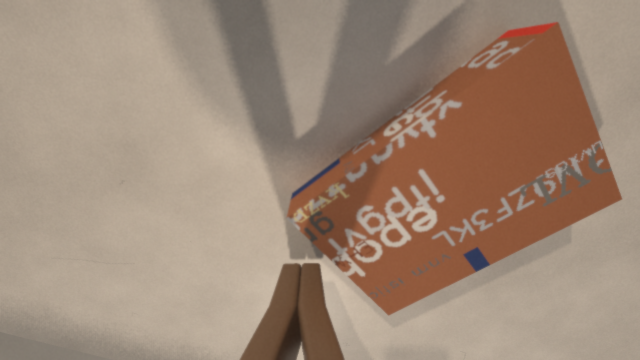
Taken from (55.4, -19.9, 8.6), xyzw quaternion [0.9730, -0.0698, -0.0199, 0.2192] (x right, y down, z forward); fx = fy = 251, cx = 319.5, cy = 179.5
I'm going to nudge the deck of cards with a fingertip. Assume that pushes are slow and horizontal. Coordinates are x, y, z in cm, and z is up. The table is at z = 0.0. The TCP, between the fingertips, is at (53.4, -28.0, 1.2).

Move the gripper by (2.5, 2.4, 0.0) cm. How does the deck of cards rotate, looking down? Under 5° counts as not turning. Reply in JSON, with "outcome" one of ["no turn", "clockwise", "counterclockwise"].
{"outcome": "clockwise"}

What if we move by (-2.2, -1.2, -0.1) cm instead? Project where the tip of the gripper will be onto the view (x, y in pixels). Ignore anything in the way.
(257, 306)

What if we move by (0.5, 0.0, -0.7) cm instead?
(316, 270)
